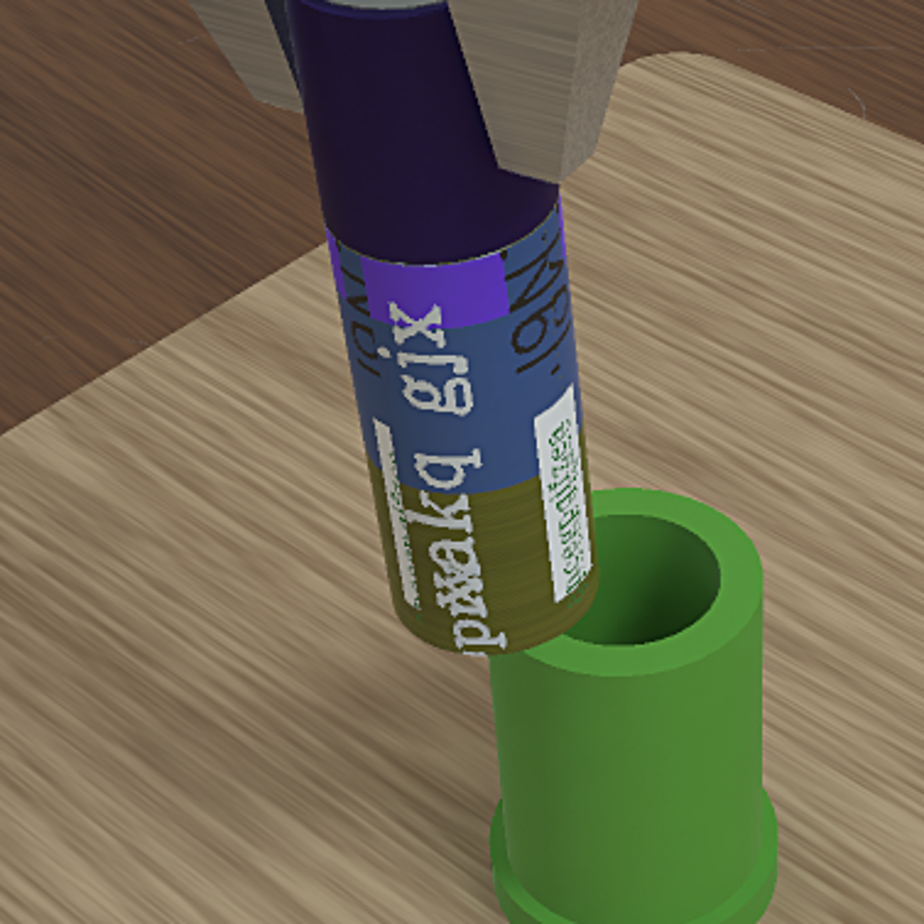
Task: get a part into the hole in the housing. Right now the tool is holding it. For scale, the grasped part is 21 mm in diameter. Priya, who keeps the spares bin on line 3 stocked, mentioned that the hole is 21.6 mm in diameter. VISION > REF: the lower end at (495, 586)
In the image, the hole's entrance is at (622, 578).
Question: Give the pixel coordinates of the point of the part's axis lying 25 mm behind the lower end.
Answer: (468, 388)
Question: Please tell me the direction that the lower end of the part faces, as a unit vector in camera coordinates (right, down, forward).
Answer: [0.08, 0.74, 0.67]
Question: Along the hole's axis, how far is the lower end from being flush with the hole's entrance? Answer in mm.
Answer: 13.5 mm
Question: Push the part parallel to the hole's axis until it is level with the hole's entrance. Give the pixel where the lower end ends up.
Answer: (504, 682)
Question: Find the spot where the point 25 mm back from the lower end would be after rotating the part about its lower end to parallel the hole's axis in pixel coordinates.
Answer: (477, 388)
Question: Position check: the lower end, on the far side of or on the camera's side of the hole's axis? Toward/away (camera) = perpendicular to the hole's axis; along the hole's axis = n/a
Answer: Camera's side
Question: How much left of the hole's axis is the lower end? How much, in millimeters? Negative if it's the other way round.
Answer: 13.2
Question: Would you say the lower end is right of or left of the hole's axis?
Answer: Left
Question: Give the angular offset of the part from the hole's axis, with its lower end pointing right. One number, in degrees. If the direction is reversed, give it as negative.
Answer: 2
